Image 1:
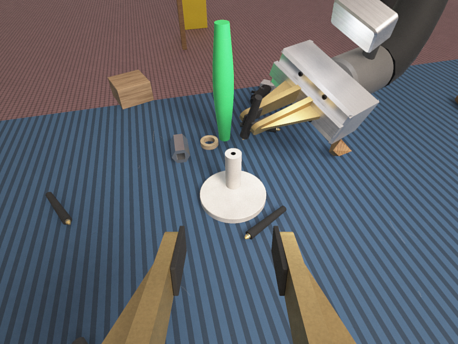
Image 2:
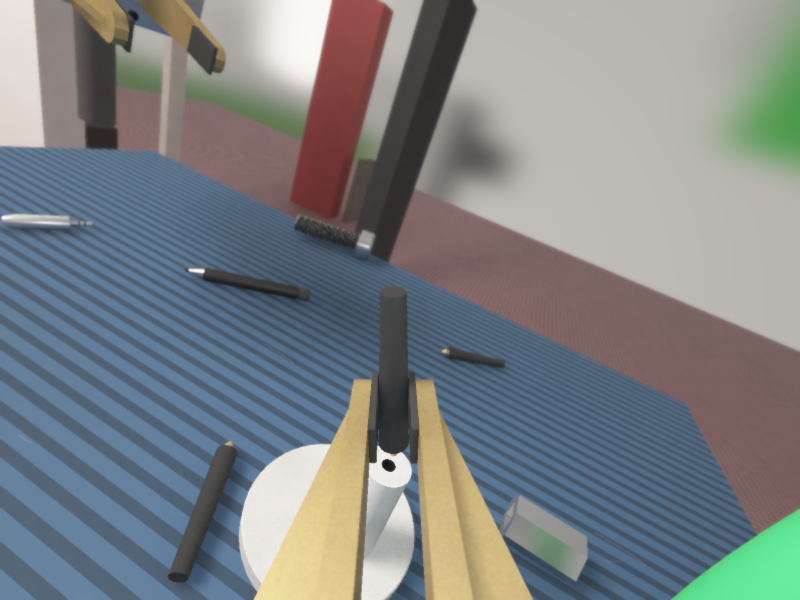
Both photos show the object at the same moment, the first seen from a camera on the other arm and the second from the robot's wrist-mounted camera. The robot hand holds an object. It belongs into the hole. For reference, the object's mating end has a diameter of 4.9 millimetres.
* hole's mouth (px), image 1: (233, 153)
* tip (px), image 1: (243, 138)
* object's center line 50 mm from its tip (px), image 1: (257, 101)
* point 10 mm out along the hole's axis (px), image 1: (233, 145)
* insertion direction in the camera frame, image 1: [0.01, 0.72, 0.69]
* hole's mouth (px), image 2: (388, 465)
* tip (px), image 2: (393, 453)
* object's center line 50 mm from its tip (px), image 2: (393, 309)
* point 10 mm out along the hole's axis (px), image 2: (398, 445)
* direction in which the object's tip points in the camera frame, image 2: [0.00, 0.89, 0.46]
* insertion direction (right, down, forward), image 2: [-0.32, 0.84, 0.43]
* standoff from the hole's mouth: 1.6 cm
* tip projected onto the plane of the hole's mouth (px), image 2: (377, 486)
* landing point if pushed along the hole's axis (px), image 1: (242, 151)
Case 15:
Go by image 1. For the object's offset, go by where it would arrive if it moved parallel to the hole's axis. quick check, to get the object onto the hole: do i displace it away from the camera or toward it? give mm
toward the camera, 3 mm
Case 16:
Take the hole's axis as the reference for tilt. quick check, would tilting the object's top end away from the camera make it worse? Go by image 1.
no
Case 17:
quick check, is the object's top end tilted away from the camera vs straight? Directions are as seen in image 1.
no
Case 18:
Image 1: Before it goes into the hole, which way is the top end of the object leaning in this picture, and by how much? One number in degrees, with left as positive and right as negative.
-12°
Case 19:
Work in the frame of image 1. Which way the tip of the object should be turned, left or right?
It should be turned to the right.
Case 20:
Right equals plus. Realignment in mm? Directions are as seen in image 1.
-9 mm
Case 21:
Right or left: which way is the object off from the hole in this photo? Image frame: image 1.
It's off to the right.
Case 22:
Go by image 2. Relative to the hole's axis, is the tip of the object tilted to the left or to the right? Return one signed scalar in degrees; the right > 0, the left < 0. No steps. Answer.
17
